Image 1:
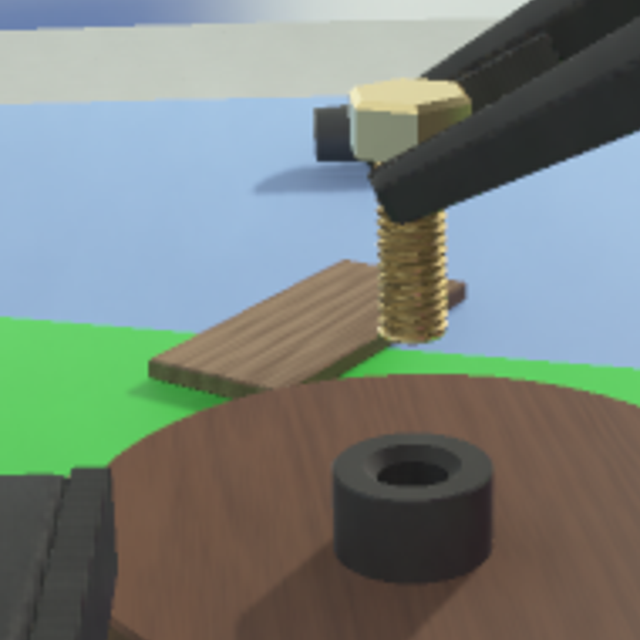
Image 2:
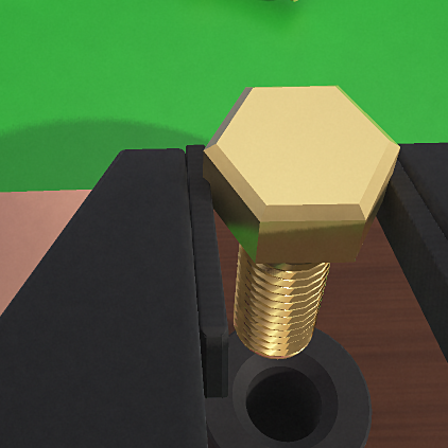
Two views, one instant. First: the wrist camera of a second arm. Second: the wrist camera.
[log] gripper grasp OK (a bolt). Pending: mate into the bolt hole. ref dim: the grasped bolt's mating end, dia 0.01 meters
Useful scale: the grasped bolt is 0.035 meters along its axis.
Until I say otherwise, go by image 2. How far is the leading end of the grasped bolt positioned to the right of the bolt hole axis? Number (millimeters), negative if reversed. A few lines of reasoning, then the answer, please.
Tip at [273, 322], bolt hole at [284, 397]
Gap along the axis ≈ 22.2 mm
Pushed straight in, it lands at [261, 396]
Its miss has a component of 23.4 px to the left
Scale that way ≈ 7.35 px/mm
Offset = 23.4 / 7.35 = 3.2 mm
Answer: -3.2
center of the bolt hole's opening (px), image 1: [412, 465]
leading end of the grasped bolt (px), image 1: [412, 332]
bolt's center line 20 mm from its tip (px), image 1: [410, 196]
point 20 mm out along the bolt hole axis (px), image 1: [411, 338]
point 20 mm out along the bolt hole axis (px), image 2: [298, 331]
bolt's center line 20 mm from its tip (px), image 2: [288, 231]
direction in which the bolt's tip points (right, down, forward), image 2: [0.03, 0.69, 0.72]
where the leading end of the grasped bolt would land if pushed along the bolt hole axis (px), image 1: [414, 474]
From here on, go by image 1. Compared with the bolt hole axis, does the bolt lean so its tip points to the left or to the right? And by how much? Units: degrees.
0°
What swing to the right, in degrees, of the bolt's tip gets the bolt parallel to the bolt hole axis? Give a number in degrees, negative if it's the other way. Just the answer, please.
0
